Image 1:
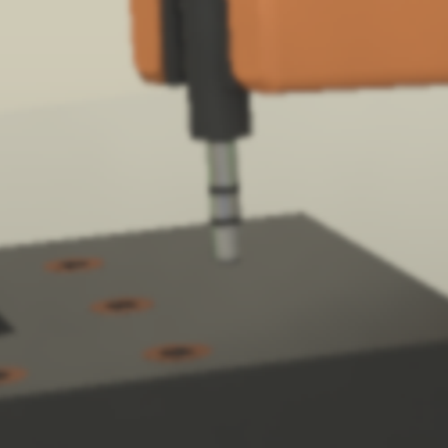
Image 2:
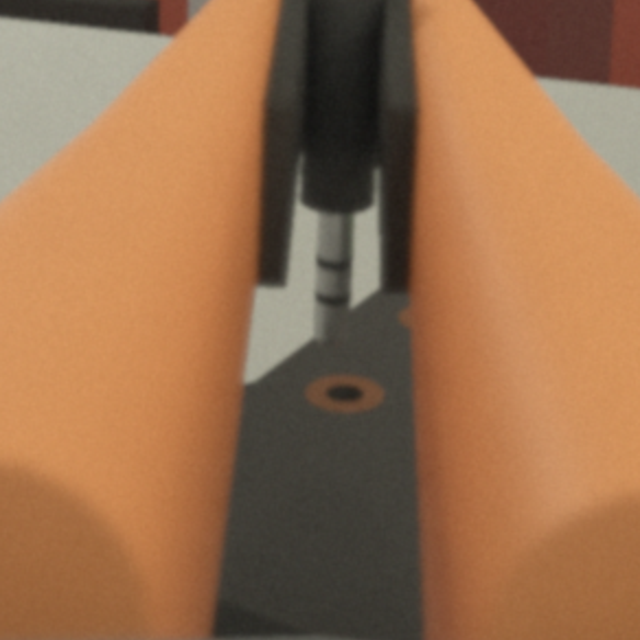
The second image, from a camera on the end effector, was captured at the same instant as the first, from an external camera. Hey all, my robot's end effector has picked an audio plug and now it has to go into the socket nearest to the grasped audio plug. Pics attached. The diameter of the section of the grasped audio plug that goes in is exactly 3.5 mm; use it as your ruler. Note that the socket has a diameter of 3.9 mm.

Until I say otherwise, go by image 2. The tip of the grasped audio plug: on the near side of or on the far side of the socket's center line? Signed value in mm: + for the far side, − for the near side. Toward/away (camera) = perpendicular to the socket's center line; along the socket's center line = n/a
-7
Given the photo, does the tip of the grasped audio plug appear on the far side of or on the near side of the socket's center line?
near side
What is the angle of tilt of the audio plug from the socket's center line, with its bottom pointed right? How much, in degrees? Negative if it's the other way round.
-1
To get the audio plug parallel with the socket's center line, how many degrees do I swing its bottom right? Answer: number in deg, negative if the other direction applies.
1
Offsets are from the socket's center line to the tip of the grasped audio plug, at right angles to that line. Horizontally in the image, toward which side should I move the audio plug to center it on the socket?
The right.
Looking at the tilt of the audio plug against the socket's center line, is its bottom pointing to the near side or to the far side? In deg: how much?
far side, 1°
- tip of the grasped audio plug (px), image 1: (228, 261)
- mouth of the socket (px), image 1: (177, 352)
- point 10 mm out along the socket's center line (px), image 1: (171, 263)
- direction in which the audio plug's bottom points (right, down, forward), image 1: [0.05, 0.99, 0.11]
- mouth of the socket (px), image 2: (344, 393)
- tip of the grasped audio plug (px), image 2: (331, 339)
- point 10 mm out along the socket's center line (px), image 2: (347, 299)
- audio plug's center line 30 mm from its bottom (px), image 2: (344, 35)
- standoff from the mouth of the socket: 9 mm
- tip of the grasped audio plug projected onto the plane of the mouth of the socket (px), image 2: (328, 427)
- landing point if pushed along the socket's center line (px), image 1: (232, 340)
